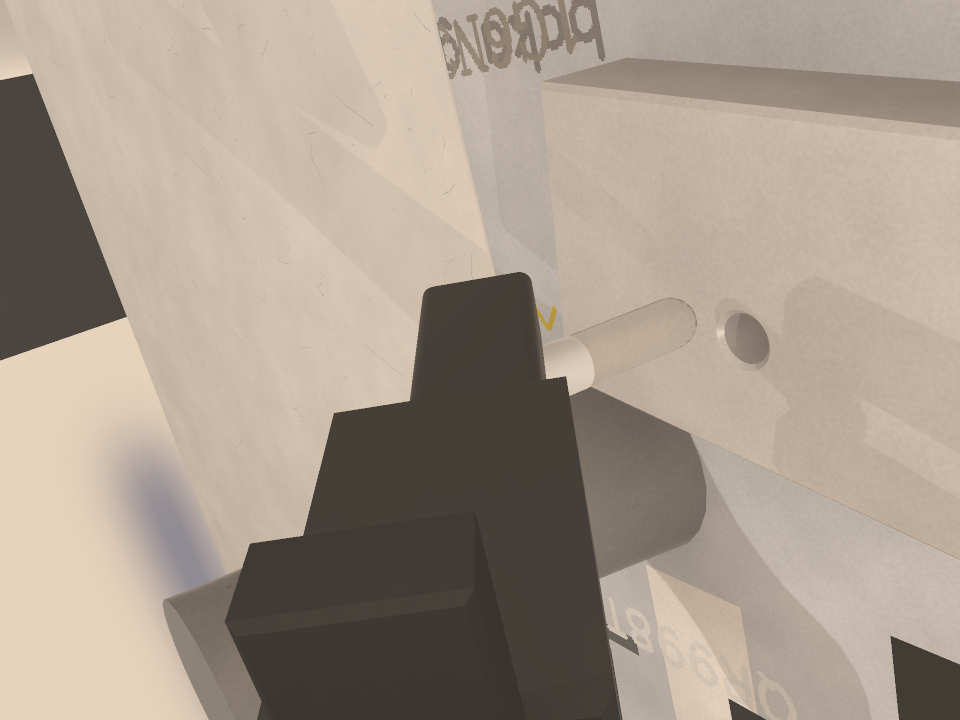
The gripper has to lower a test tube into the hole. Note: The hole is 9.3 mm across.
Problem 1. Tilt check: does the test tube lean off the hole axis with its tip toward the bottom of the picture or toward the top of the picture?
down
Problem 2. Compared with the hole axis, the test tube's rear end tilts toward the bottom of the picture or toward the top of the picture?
up
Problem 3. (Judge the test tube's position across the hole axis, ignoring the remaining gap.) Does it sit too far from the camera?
Yes.
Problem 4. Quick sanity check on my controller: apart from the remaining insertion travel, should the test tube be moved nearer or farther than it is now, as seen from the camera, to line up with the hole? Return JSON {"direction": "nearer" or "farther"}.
{"direction": "nearer"}
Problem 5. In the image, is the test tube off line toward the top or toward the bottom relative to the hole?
Toward the top
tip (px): [688, 316]
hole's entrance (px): [742, 340]
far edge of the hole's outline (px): [725, 349]
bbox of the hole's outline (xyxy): [721, 315, 765, 366]
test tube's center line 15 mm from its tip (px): [621, 343]
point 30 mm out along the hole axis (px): [615, 409]
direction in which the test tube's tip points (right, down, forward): [0.83, -0.32, 0.46]
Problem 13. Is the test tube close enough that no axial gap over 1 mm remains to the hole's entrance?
no
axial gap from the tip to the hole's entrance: 7 mm
